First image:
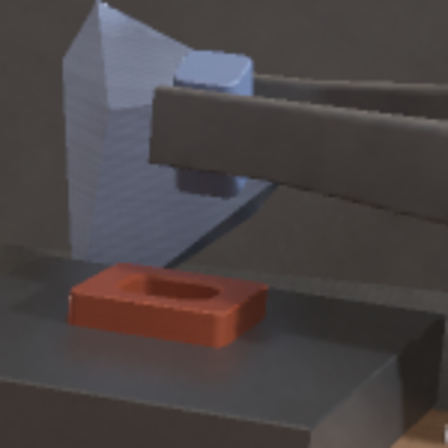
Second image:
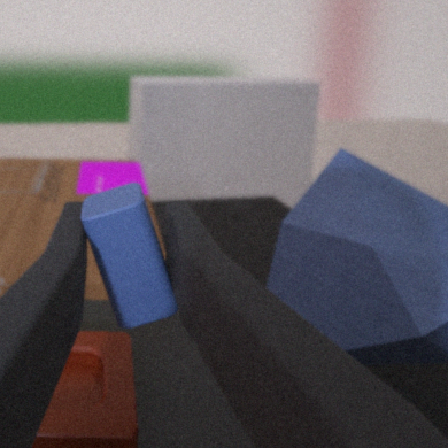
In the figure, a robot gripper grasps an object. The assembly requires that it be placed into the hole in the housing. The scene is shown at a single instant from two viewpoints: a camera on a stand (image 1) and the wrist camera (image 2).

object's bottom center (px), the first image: (213, 180)
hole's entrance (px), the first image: (170, 286)
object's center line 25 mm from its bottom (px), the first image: (212, 76)
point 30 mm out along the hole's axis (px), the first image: (182, 146)
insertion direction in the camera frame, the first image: [-0.06, 0.96, 0.27]
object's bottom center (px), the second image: (146, 304)
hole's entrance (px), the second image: (63, 374)
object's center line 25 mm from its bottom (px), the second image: (114, 208)
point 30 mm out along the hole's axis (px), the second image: (64, 259)
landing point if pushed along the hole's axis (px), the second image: (144, 381)
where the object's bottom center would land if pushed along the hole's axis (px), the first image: (204, 271)
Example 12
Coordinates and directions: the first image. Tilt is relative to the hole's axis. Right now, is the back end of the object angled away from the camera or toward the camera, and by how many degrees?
Toward the camera, 18 degrees
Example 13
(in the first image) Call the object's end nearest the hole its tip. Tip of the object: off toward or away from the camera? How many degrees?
Away, 18°
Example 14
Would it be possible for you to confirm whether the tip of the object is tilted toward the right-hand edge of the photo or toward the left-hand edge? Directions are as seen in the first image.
It is tilted toward the right-hand edge.
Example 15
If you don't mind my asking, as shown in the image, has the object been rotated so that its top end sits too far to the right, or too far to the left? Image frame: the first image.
Its top end sits 5° too far to the left.
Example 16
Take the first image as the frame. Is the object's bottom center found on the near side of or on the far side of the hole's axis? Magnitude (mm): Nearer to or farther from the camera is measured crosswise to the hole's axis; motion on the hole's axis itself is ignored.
far side, 18.2 mm
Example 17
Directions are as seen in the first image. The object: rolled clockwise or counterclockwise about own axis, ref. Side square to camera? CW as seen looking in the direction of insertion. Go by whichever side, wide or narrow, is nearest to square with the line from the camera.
clockwise
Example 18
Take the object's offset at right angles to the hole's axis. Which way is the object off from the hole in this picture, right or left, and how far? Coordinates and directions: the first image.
Right, 7.1 mm
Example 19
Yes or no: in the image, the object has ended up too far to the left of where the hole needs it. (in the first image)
No
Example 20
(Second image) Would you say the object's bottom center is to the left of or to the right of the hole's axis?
right
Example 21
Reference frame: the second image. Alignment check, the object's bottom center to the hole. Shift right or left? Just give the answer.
left
